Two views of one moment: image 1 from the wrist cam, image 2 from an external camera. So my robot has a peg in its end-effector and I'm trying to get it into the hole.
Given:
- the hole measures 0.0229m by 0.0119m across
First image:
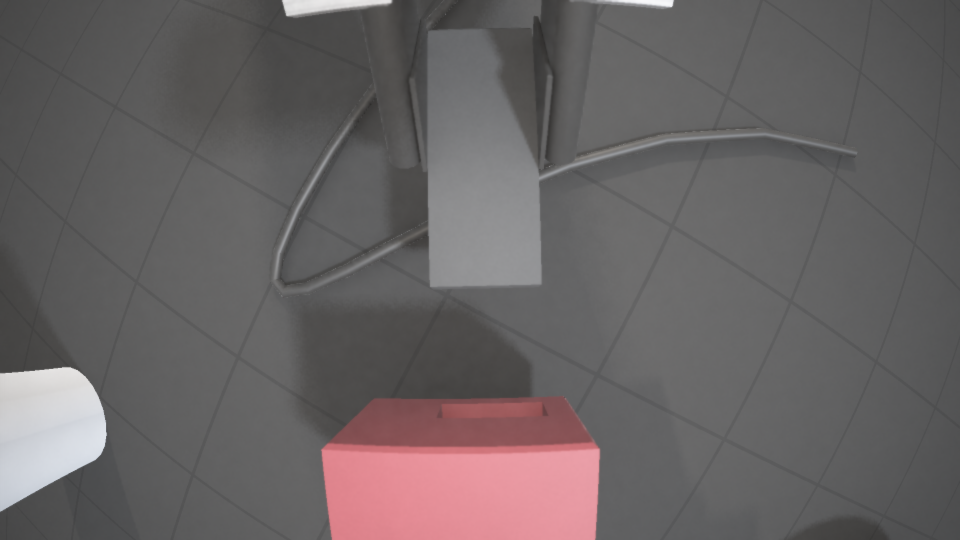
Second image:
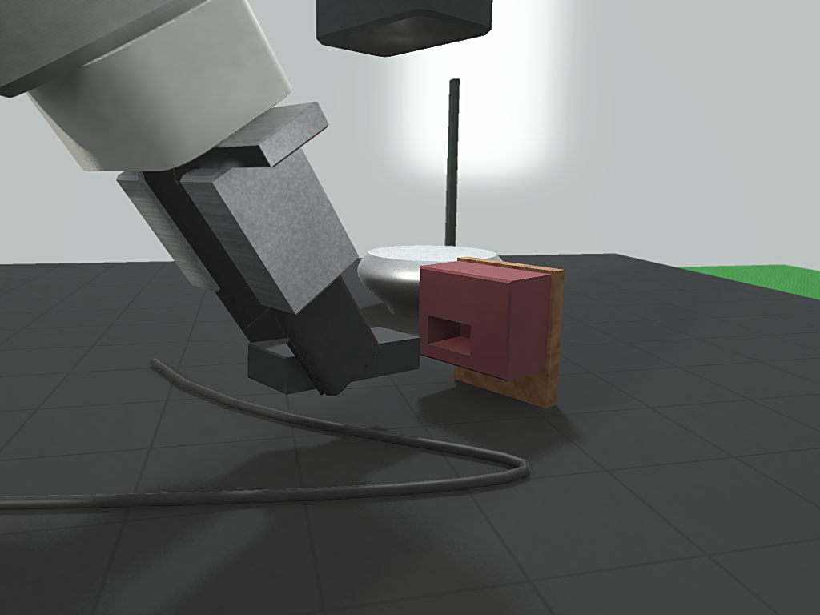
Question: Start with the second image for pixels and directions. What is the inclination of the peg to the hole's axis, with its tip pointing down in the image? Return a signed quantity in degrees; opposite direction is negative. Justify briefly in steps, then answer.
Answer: Tip at [399, 346]
50 mm back along its center line: [281, 365]
If it were straight, that would be at [281, 374]
The difference has a component of 8.4 px up in the image
At about 3.21 px/mm, that's 8.4 / 3.21 = 2.6 mm
Its tail end leans asin(2.6 / 50) = 3° that way, so its tip points down in the image
So: 3

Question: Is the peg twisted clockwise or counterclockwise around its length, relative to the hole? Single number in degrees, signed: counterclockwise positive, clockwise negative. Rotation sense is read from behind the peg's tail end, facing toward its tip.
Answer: 1

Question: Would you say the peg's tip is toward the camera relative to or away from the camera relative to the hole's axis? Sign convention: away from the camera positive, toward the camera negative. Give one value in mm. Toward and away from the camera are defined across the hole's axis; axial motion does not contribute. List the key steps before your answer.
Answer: The second image: tip at [399, 346], hole at [448, 334]
The first image: tip at [485, 286], hole at [492, 410]
Let g be the gap along the axis, d the offset away from the second image's camera, and s the offset downward in the second image
s ≈ 0.3 mm
In the second image it looks 18.2 mm out along the axis: 0.71 g + 0.71 d = 18.2
In the first image it looks -0.9 mm across the axis (right is positive): 0.94 d - 0.35 s = -0.9
Solving: g = 26.5 mm, d = -0.8 mm
So: -0.8

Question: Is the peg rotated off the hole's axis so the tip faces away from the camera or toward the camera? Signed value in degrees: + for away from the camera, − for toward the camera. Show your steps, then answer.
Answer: If it were straight, the peg would be seen about 49° from end-on
It's seen about 48° from end-on
Its tail end leans 49 - 48 = 1° toward the camera, so its tip points away from the camera
So: 1

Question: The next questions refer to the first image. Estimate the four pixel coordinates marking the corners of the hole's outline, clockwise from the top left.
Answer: [441, 404], [542, 402], [548, 415], [436, 418]

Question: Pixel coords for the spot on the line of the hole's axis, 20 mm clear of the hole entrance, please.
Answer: [490, 317]

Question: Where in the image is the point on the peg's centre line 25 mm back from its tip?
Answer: [483, 168]

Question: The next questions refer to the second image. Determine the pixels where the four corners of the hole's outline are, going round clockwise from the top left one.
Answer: [428, 315], [470, 325], [469, 355], [427, 343]

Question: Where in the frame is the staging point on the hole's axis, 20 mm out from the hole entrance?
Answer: [411, 343]

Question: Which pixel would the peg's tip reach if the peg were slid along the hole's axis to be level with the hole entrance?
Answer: [450, 335]

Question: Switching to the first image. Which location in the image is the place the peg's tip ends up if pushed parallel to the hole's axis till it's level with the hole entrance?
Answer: [488, 410]

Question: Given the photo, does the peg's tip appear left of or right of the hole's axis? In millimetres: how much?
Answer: Left, 0.9 mm

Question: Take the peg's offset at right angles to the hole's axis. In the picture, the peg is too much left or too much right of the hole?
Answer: Too much left
